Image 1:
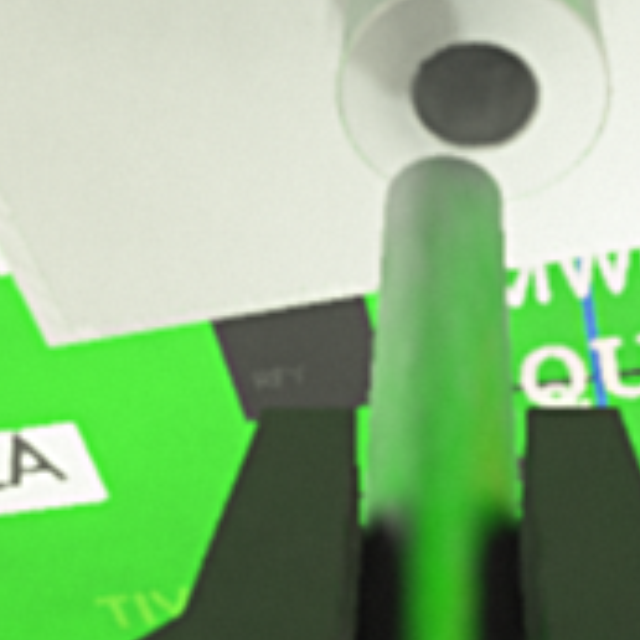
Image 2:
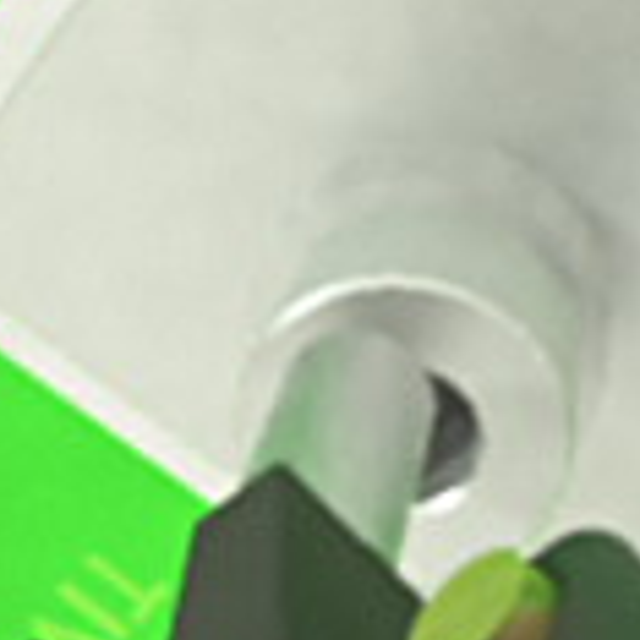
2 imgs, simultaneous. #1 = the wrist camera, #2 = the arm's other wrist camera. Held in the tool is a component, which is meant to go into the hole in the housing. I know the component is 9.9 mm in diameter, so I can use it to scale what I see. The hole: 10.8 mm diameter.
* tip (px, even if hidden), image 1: (444, 192)
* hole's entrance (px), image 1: (474, 98)
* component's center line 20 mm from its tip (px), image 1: (442, 361)
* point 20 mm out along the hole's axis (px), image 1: (478, 248)
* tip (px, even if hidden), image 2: (360, 390)
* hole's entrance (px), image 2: (400, 439)
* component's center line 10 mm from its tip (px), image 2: (336, 464)
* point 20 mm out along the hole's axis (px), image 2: (359, 599)
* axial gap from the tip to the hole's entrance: 5 mm
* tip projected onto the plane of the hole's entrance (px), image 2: (371, 354)
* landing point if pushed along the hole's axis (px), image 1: (444, 155)
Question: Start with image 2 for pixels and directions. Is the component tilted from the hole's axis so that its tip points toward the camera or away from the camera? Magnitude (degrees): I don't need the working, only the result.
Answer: 0 degrees
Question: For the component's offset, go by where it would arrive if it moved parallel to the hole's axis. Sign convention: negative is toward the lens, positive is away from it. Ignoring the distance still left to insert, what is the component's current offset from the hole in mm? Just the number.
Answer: -5
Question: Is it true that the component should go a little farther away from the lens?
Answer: Yes
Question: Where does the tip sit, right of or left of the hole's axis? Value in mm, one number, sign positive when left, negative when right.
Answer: 3
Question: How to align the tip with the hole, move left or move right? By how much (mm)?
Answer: right, 3 mm
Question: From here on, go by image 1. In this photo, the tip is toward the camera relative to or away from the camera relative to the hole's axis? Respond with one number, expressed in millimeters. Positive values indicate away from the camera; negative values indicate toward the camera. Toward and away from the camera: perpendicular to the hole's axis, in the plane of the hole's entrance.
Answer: 6
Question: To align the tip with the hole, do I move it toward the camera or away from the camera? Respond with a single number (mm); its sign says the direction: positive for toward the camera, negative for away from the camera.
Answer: 6
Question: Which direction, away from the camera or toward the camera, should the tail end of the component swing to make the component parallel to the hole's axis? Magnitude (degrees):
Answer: 0 degrees
